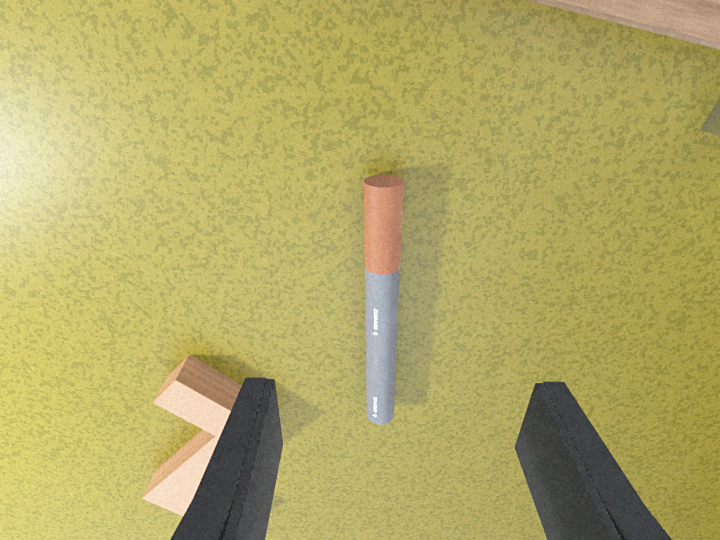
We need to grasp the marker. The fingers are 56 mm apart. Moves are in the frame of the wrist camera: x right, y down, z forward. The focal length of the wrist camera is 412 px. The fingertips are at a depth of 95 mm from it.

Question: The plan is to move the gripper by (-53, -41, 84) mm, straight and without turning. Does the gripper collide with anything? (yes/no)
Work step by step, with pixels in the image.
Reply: Path of the gripper's tip: (401, 414) to (260, 252)
Height above the table: 107 mm to 14 mm
Nothing is in the way.
Answer: no

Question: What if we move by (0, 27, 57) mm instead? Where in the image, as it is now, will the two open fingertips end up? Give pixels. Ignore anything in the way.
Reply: (309, 432) and (462, 434)

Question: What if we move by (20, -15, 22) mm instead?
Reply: (363, 332) and (561, 335)
